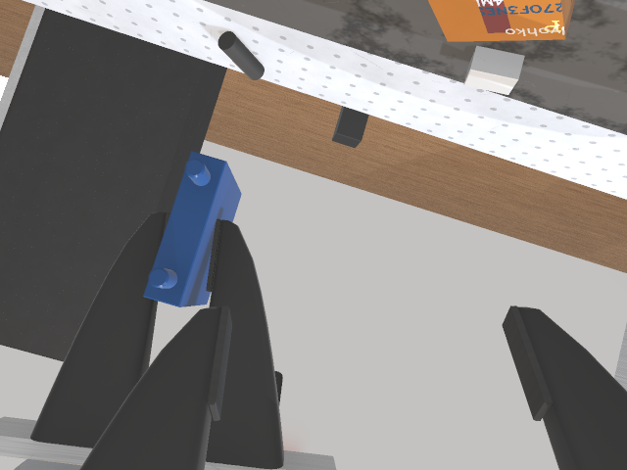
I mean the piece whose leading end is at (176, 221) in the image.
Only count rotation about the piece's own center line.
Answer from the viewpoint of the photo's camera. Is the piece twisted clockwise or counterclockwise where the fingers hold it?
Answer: Clockwise

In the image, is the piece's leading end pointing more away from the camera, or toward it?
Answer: Toward

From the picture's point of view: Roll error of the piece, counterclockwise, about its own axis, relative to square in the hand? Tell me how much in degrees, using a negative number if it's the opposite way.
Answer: -9.2

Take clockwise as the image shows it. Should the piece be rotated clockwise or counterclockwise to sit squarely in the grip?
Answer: Counterclockwise
